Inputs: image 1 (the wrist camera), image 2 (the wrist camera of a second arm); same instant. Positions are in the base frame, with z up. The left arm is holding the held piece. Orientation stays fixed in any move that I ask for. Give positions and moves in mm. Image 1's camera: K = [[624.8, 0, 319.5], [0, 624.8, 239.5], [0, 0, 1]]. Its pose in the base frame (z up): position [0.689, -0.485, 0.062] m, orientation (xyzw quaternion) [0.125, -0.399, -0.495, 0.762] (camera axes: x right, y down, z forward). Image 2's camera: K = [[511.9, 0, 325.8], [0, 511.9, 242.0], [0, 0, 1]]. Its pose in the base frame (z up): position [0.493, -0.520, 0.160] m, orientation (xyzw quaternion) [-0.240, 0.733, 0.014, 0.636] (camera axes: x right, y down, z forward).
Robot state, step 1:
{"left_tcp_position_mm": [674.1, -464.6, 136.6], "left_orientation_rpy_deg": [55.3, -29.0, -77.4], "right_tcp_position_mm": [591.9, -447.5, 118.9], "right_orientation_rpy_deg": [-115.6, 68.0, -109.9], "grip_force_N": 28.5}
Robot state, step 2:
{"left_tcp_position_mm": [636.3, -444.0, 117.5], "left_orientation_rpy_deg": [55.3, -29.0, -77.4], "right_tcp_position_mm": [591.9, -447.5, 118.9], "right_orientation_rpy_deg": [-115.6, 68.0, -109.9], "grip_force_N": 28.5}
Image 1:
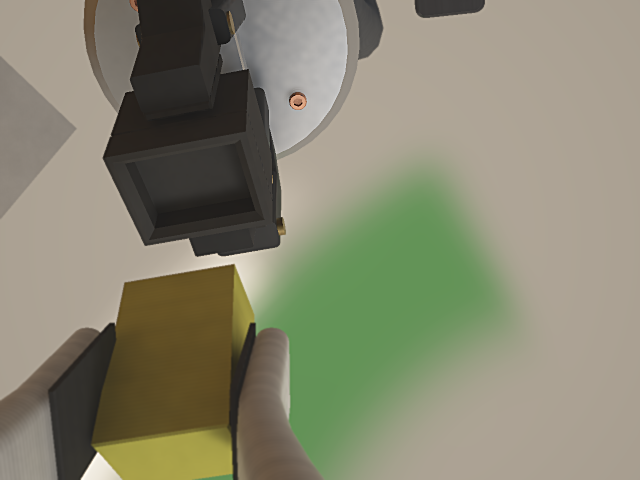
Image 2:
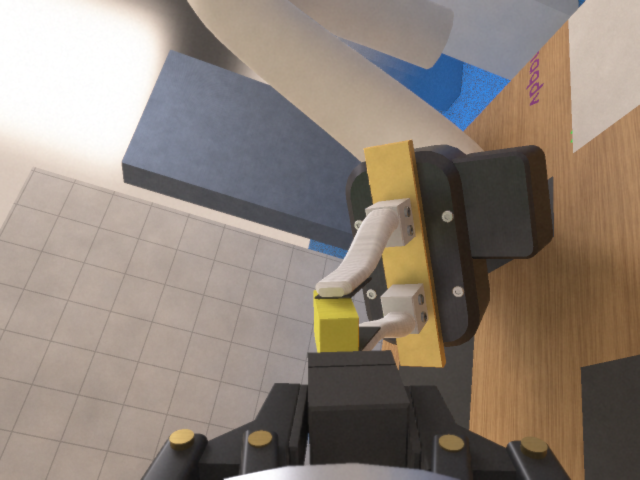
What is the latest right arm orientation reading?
[-115.6, 68.0, -109.9]
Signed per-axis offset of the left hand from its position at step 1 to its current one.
[-37.8, 20.6, -19.1]
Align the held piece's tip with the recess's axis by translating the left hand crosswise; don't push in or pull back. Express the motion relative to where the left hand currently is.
[-0.3, 1.6, -1.5]
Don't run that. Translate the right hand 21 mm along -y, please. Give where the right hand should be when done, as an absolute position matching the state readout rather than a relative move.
[591.9, -468.5, 118.9]
